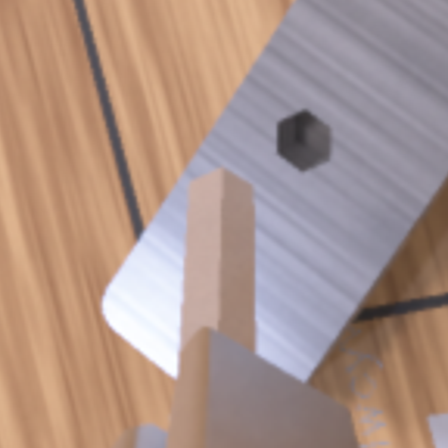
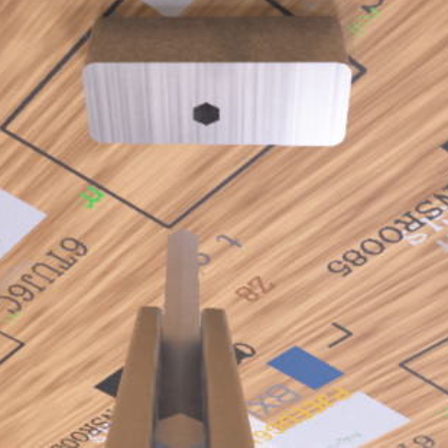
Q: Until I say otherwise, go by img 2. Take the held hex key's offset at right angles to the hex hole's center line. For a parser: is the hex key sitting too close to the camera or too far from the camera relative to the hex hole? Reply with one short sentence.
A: It is too close to the camera.

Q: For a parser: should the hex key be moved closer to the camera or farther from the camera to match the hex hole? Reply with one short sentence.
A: It should be moved farther from the camera.

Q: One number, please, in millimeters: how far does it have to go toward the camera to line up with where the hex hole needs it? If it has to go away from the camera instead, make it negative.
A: -1.1 mm

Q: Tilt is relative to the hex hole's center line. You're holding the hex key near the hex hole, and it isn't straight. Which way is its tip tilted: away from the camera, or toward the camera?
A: away

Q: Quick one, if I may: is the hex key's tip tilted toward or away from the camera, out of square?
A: Away

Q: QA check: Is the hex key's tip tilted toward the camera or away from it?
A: The tip is tilted 21.7° away from the camera.

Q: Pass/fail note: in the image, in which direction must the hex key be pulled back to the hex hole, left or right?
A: Right

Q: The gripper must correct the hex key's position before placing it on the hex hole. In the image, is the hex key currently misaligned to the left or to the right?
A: To the left

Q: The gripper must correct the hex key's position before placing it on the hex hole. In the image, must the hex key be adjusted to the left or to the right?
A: To the right
